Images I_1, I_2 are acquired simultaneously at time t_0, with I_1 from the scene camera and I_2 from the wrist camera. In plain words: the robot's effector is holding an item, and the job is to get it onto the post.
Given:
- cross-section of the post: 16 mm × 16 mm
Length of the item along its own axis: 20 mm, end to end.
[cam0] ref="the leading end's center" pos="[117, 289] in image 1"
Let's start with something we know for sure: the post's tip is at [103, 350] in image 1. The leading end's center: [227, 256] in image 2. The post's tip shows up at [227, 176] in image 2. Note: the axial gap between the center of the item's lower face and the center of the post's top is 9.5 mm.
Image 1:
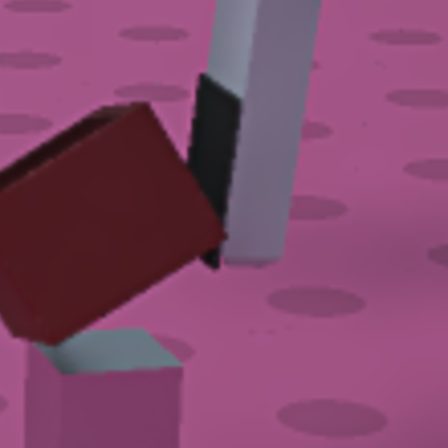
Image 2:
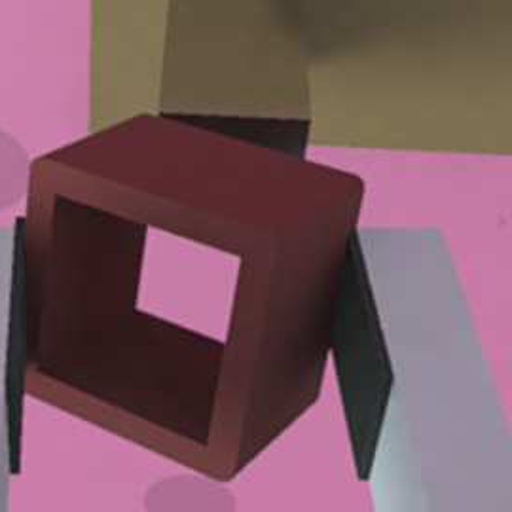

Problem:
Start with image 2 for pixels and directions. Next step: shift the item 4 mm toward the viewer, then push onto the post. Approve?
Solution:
Not yet. Tilt the item's back end 27.0 degrees to the right and 20.0 degrees away from the viewer, pivoting on its leading end. Then make that move, and slide it straight on.
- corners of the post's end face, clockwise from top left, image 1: [26, 335], [143, 326], [182, 365], [61, 374]
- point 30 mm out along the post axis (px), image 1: [111, 127]
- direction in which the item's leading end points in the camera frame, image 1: [0.53, 0.84, 0.09]
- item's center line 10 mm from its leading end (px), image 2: [181, 286]
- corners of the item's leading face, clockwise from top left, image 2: [138, 109], [369, 176], [318, 406], [110, 322]
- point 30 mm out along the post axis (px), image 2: [223, 369]
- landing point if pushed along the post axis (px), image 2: [228, 202]
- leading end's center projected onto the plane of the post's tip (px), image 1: [115, 359]
